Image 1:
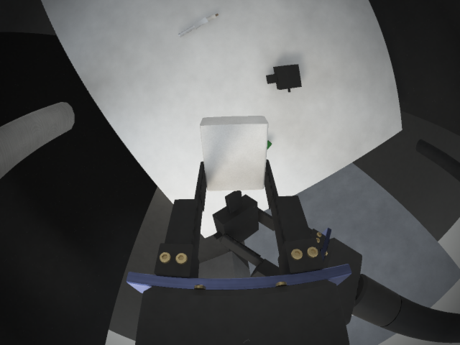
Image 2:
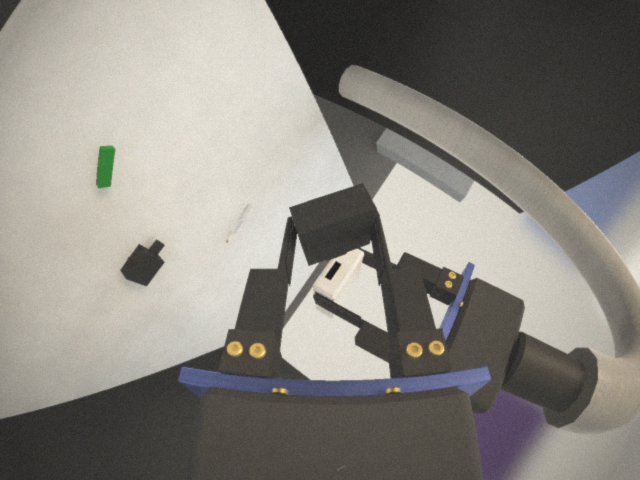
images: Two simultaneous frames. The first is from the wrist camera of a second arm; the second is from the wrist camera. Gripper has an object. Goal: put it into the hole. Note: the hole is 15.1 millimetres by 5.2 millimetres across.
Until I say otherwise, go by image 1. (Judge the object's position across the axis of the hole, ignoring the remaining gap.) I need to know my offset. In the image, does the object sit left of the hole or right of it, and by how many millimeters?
Left of it, 5.9 mm
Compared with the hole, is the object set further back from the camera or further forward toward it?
Further back
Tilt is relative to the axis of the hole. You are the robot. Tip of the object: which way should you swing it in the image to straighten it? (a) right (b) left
a
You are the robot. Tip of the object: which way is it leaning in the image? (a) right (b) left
b
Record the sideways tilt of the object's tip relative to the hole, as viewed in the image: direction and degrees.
Left, 5°
